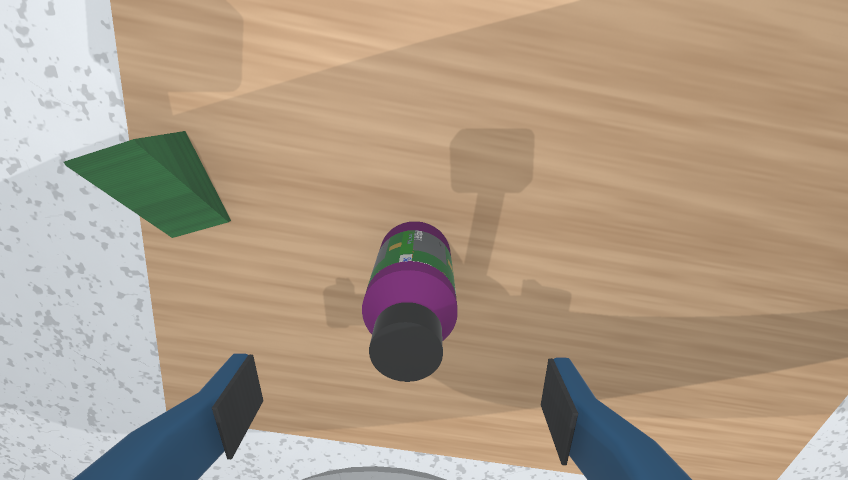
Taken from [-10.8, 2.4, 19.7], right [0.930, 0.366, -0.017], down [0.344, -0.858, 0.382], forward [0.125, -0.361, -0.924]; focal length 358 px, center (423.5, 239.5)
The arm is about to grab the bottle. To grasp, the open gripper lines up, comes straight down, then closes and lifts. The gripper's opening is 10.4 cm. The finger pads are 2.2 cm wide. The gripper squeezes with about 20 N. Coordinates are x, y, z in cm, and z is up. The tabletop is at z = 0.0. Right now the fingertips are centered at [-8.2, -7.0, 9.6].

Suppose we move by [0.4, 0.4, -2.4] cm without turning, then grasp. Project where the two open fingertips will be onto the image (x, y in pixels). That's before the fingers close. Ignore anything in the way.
[296, 332] and [541, 335]

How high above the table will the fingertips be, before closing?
7.2 cm

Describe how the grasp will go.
It's held firmly, and lifts cleanly.

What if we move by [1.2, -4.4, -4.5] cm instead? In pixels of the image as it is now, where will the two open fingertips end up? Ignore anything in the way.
[302, 381] and [498, 384]

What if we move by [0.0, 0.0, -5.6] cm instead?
[307, 296] and [511, 298]

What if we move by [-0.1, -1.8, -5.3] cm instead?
[294, 325] and [494, 328]

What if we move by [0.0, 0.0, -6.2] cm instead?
[310, 291] and [509, 293]

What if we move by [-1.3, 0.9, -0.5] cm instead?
[236, 338] and [521, 341]
